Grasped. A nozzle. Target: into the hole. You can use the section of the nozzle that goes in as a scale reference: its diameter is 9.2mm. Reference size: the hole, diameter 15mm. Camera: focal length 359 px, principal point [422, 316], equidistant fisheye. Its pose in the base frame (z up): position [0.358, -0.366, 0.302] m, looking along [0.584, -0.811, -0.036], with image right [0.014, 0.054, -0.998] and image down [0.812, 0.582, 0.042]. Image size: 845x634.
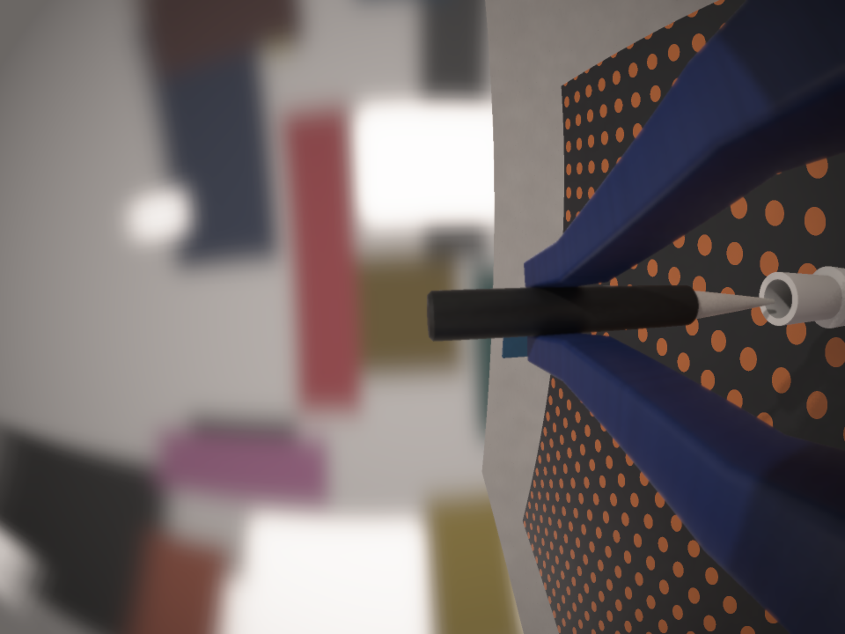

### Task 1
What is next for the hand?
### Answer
It's lined up and straight, so guide it straight in.

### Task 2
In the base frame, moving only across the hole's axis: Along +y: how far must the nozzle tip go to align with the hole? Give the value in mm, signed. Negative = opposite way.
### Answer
1

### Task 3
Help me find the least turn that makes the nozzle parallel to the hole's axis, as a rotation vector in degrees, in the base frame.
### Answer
[0, 0, 0]

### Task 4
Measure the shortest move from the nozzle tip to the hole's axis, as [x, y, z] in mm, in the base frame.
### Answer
[-1.6, 0.6, 0.0]

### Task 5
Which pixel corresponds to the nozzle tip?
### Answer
[773, 301]

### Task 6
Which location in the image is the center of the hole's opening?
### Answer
[777, 298]

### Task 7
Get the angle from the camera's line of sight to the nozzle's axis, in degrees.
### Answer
31.9

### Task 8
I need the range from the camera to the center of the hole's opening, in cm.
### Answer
16.3 cm

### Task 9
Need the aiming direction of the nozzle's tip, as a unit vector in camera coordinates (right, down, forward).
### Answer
[1.00, -0.04, 0.04]

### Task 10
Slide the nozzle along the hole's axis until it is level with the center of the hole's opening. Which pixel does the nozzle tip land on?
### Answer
[775, 301]
